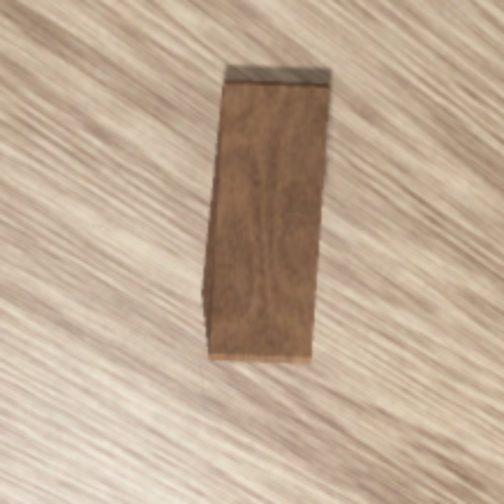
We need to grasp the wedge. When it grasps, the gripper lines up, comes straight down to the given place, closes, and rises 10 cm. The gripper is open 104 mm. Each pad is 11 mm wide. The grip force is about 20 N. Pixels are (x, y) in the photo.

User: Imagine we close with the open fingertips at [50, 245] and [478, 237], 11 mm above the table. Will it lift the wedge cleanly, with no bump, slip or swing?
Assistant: Yes
